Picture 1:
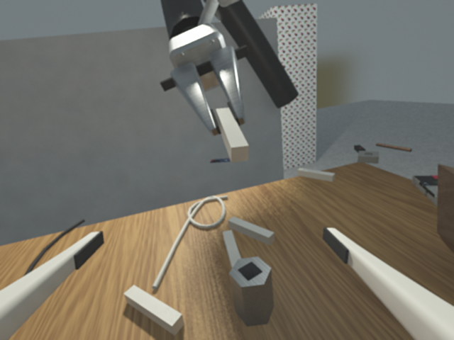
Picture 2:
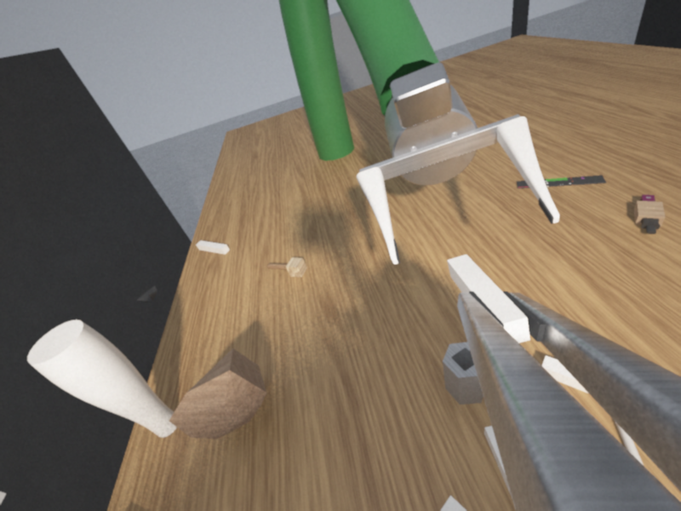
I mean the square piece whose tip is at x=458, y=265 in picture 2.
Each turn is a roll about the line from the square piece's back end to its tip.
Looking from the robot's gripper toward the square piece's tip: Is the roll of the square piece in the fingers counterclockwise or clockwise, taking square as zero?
counterclockwise

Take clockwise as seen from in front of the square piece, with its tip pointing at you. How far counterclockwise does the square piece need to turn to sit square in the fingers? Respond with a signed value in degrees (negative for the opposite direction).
18

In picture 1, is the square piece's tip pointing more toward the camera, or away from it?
toward

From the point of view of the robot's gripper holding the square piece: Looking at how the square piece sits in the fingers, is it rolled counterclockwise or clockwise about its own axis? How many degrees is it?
counterclockwise, 18°

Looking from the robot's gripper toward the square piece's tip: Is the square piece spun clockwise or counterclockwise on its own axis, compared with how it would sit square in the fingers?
counterclockwise

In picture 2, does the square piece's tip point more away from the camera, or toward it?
away
